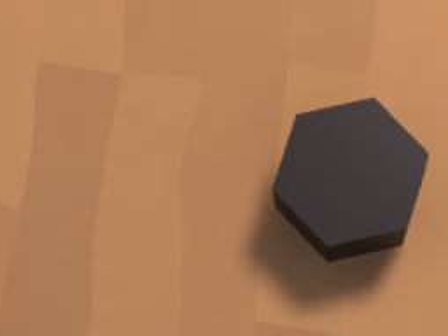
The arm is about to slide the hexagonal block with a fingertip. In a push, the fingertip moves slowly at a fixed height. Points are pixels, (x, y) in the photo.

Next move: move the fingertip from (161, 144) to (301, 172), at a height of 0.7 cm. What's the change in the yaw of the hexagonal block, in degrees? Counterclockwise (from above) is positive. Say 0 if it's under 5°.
0
